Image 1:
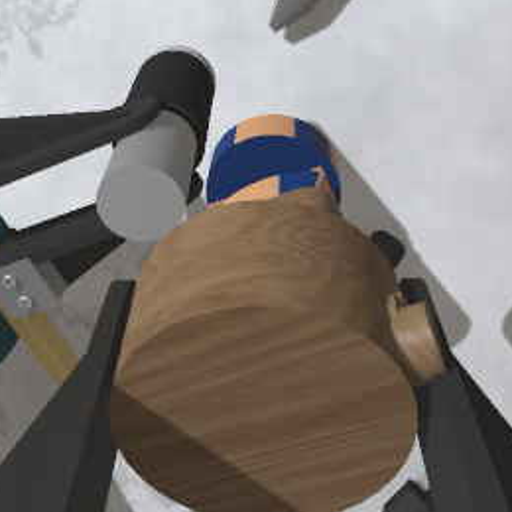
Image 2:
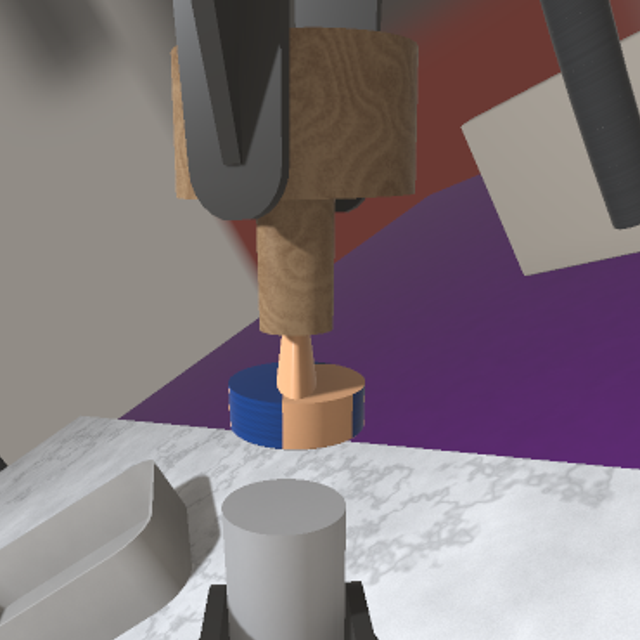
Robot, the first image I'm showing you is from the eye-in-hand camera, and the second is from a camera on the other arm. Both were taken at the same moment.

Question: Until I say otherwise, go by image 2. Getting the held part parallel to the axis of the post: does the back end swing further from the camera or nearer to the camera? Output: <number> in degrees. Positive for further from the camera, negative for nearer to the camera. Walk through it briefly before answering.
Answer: If it were straight, the held part would be seen about 71° from end-on
It's seen about 68° from end-on
Its back end leans 71 - 68 = 3° nearer to the camera, so its leading end points further from the camera
Final answer: 3
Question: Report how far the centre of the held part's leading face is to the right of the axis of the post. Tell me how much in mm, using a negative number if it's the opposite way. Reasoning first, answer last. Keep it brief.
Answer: Leading end at [296, 423], post at [283, 504]
Gap along the axis ≈ 2.9 mm
Pushed straight on, it lands at [297, 436]
Its miss has a component of 14.4 px to the right
Scale that way ≈ 5.16 px/mm
Offset = 14.4 / 5.16 = 2.8 mm
Final answer: 2.8
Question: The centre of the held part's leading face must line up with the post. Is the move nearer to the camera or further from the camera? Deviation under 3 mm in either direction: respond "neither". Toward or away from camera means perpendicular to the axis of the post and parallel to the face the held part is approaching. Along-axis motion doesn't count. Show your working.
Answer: Image 2: leading end at [296, 423], post at [283, 504]
Image 1: leading end at [274, 171], post at [140, 204]
Let g be the gap along the axis, d the offset away from image 2's camera, and s the offset to the right in image 2
s ≈ 2.8 mm
In image 2 it looks 17.4 mm out along the axis: 0.89 g + 0.45 d - 0.01 s = 17.4
In image 1 it looks -15.0 mm out along the axis: 0.54 g - 0.56 d + 0.63 s = -15.0
Solving: g = 3.0 mm, d = 32.8 mm
Final answer: Nearer
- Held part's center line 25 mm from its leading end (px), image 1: [271, 236]
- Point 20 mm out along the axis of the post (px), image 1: [125, 254]
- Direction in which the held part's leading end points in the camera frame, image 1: [0.04, -0.46, 0.89]
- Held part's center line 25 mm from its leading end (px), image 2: [295, 308]
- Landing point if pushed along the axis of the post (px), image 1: [274, 165]
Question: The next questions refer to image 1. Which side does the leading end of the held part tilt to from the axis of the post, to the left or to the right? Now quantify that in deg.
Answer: Right, 2°
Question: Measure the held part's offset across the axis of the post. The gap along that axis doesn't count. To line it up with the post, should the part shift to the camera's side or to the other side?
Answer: the other side
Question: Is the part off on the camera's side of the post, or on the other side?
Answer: the camera's side
